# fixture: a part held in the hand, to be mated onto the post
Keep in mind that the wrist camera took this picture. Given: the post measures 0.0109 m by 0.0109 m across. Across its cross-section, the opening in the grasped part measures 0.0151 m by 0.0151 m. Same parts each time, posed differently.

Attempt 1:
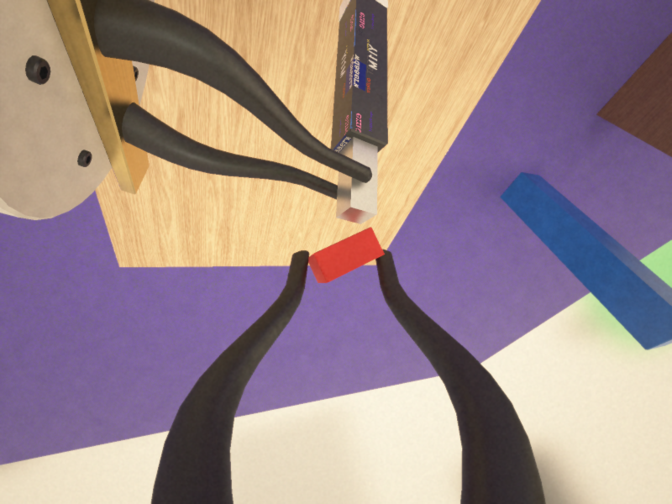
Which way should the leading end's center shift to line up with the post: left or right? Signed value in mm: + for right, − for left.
6.6
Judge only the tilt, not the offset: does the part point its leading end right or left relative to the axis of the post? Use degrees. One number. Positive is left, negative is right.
27.8
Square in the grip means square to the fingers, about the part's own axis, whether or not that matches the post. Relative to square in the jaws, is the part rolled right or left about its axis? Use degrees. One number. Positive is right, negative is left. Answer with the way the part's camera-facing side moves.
14.2
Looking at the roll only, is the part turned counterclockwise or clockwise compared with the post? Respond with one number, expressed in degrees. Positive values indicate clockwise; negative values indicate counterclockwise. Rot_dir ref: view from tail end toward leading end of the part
-17.8
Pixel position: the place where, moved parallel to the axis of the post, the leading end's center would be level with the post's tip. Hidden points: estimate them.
(338, 218)

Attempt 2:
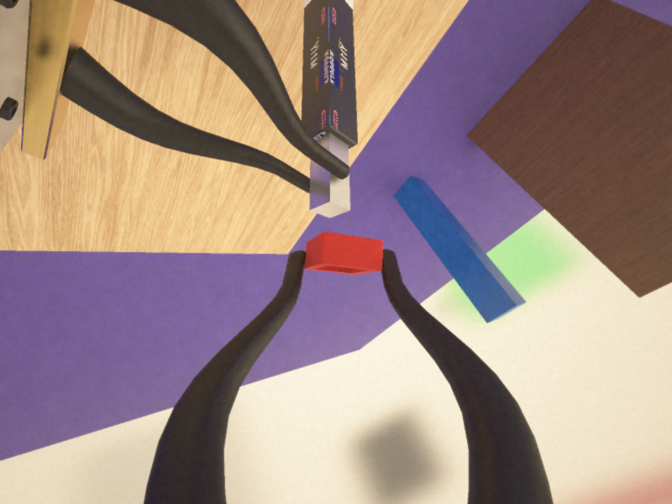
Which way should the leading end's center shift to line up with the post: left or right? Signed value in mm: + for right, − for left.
-4.6
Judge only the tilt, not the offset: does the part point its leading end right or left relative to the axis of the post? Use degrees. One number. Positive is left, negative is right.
-4.7
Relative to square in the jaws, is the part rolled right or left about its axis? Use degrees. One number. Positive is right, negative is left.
22.2
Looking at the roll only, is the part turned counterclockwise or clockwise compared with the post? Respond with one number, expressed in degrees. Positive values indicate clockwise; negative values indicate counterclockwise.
-25.5
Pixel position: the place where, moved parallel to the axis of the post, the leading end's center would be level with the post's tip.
(342, 209)

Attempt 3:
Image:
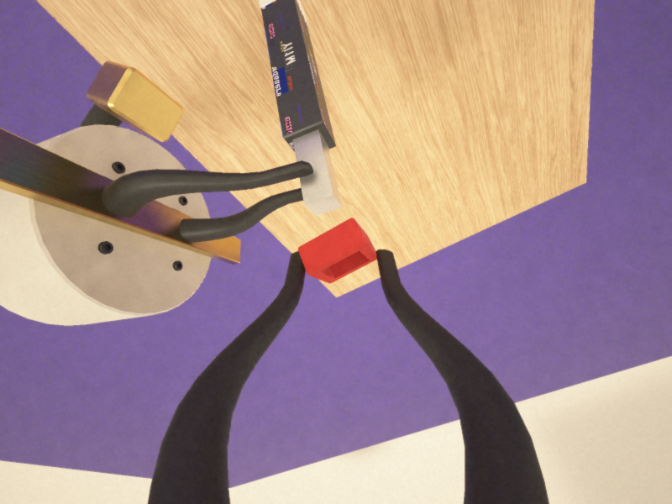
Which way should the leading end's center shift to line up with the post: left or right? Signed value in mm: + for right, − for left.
-1.3
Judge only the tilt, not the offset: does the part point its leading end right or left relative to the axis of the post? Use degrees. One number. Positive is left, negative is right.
11.4
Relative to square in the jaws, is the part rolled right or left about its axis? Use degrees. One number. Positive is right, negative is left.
-19.5
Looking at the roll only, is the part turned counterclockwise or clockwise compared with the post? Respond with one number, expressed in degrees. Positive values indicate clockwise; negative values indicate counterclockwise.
-1.4
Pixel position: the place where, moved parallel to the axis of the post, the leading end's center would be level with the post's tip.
(328, 211)

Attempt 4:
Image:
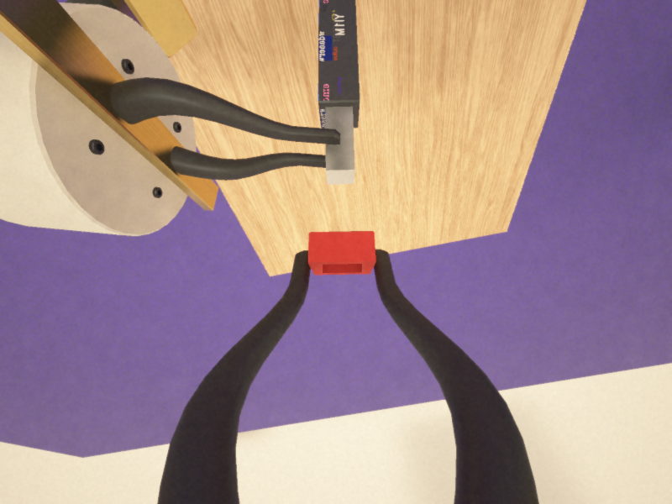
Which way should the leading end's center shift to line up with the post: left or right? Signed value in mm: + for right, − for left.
0.0
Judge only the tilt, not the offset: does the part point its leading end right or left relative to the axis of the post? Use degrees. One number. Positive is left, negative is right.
0.0
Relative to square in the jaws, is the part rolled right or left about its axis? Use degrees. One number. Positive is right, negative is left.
0.0
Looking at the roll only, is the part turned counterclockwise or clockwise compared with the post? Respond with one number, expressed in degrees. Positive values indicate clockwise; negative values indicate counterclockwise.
0.0
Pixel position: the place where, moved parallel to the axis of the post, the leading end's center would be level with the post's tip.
(340, 177)

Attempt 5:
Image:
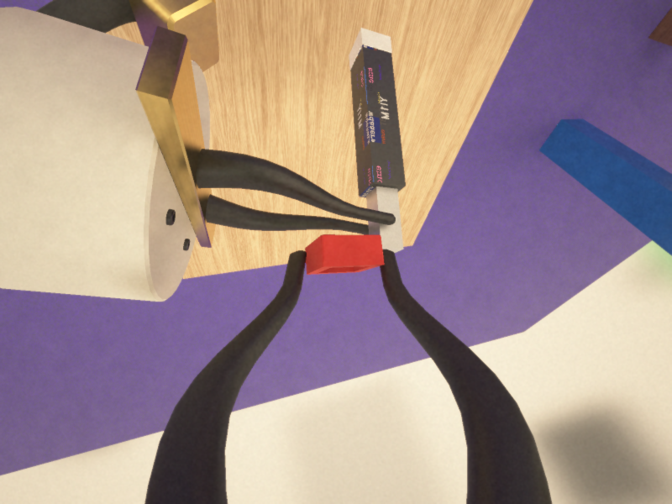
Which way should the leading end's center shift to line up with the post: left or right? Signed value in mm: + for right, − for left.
17.9
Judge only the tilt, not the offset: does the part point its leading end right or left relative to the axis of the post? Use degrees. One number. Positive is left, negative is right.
1.8
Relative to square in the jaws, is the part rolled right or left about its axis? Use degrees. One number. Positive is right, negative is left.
21.3
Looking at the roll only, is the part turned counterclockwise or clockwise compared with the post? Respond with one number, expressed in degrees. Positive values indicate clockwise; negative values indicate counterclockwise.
0.9
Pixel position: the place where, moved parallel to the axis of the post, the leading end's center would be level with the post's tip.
(340, 238)

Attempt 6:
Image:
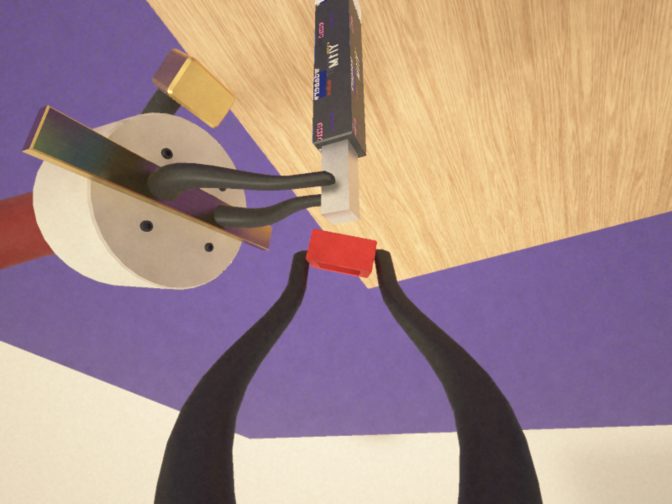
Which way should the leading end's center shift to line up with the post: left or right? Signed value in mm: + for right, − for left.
-1.3
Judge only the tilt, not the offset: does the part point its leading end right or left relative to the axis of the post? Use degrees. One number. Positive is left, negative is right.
-12.0
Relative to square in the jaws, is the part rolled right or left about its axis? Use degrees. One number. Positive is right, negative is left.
-0.6
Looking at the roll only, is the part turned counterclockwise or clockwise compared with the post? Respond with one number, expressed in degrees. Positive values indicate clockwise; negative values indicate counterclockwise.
22.6
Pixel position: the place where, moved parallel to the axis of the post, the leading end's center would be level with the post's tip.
(344, 219)
